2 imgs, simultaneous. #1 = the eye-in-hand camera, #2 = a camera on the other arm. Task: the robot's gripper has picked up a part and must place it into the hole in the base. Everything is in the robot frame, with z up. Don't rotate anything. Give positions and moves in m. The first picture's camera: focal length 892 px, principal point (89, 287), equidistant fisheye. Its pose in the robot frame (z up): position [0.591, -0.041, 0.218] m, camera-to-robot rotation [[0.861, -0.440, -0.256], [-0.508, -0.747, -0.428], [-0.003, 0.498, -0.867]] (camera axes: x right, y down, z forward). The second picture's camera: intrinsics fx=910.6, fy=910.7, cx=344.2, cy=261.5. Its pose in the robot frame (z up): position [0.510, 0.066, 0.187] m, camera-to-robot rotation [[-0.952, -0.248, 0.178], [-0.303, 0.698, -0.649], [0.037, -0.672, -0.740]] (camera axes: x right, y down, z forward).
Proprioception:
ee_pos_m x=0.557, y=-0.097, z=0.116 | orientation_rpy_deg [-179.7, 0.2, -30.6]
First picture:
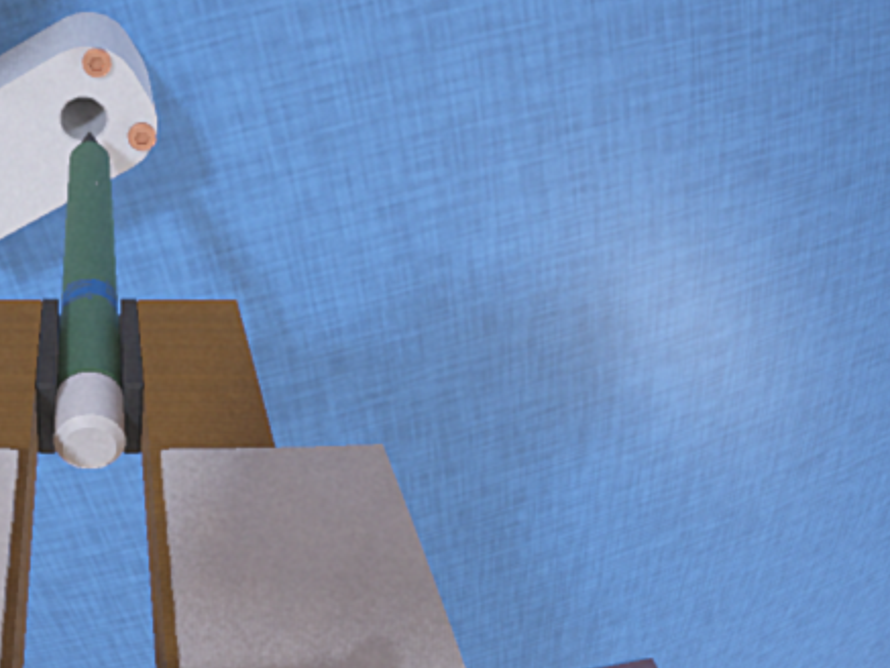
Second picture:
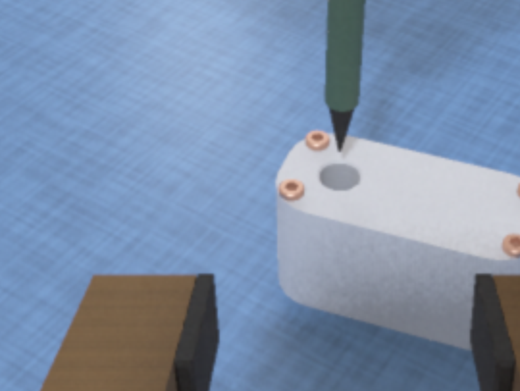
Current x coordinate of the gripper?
0.557
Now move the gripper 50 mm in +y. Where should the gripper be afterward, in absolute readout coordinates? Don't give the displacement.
x=0.557, y=-0.047, z=0.116
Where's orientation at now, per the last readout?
[-179.7, 0.2, -30.6]
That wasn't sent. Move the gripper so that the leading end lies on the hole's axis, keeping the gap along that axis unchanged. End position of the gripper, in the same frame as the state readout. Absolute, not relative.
x=0.556, y=-0.096, z=0.116
